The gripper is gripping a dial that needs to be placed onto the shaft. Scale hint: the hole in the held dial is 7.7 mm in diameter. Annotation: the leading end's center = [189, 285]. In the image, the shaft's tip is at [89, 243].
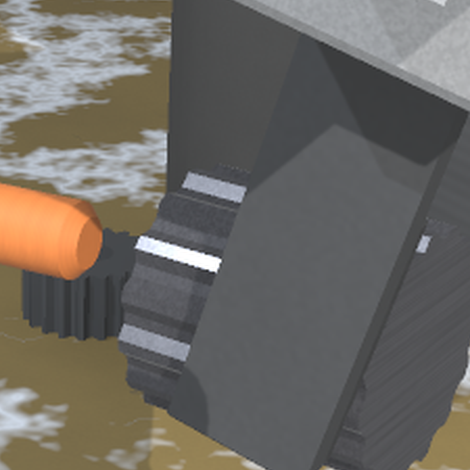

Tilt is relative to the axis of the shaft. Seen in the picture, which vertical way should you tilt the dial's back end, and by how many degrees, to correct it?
Up, 3.8°

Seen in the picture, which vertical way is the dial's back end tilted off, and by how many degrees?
Down, 3.8°
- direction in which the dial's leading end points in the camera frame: [-0.82, -0.26, 0.51]

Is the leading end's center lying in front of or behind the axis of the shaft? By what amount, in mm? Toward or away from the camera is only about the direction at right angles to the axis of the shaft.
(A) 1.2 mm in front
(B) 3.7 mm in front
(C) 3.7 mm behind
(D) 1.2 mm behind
B

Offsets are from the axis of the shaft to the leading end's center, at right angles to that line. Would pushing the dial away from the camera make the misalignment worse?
No
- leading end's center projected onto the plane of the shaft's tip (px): [67, 258]
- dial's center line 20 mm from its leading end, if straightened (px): [408, 334]
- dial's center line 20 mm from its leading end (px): [396, 349]

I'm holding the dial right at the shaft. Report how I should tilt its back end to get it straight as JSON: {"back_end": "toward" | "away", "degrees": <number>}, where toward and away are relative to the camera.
{"back_end": "away", "degrees": 5.4}

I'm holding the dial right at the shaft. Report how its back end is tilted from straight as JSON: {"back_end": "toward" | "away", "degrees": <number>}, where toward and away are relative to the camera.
{"back_end": "toward", "degrees": 5.4}

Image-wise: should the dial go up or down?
Up

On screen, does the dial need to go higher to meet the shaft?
Yes
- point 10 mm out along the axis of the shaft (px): [187, 264]
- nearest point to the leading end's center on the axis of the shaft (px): [210, 269]
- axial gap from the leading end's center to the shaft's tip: 12.2 mm
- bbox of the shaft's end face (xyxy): [76, 217, 102, 269]
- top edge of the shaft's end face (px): [95, 217]
